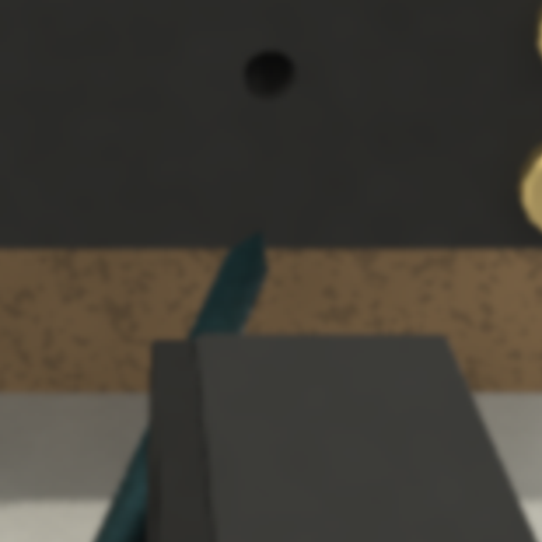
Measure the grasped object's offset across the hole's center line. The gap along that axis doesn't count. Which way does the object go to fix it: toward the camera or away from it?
Toward the camera, 5 mm.
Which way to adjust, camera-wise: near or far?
Near.
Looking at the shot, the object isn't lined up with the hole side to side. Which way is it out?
Left
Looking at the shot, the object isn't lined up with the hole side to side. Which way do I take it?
Right
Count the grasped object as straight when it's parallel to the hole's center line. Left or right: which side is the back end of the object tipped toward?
Left
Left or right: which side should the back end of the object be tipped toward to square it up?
Right
